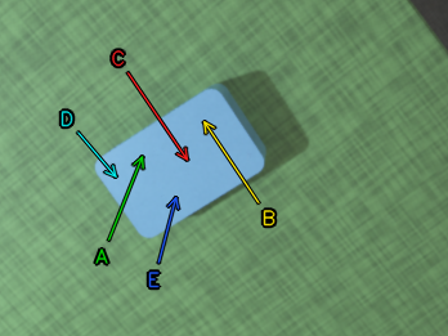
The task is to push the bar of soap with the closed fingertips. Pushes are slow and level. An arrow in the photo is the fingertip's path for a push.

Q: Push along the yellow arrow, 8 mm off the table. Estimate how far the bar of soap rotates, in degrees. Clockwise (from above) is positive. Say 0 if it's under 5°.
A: -43
